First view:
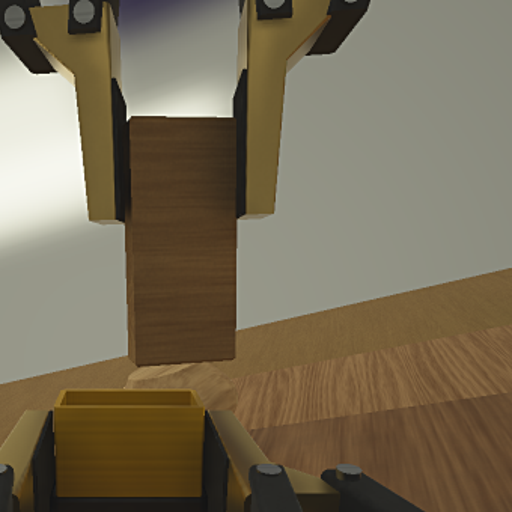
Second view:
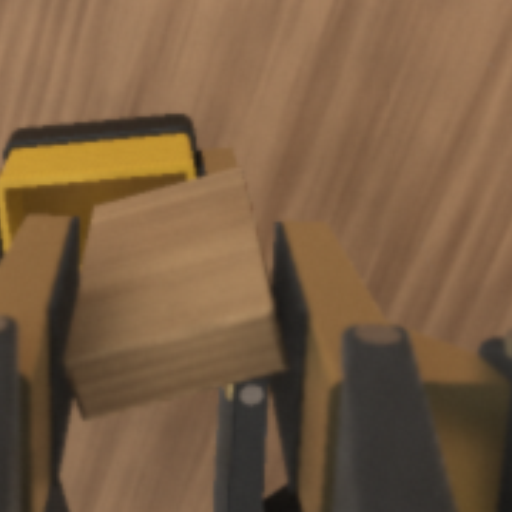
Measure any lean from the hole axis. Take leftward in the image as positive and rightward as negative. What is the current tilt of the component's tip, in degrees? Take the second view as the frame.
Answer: -2°
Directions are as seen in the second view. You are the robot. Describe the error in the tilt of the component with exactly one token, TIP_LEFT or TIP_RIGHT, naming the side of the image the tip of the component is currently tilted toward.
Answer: TIP_RIGHT
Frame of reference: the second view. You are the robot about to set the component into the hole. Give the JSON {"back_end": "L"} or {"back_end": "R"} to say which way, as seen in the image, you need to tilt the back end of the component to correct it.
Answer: {"back_end": "R"}
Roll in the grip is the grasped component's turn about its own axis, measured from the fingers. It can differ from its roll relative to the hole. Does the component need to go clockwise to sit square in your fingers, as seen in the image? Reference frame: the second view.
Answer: Yes
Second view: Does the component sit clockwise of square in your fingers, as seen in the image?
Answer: No
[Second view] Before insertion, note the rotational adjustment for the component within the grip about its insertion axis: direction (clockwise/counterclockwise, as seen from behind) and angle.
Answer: Clockwise, 18°
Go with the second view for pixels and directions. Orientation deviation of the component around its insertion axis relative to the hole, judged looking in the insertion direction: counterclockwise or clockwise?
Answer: counterclockwise
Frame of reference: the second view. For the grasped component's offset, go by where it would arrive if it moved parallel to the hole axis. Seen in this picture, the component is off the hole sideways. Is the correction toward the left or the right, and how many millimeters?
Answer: Toward the left, 13.4 mm
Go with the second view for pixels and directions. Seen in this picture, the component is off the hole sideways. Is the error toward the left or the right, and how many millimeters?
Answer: Toward the right, 13.4 mm
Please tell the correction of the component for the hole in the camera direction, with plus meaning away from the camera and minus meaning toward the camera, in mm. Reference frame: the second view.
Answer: +5.6 mm
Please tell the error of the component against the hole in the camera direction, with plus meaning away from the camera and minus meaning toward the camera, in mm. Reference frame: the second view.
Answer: -5.6 mm
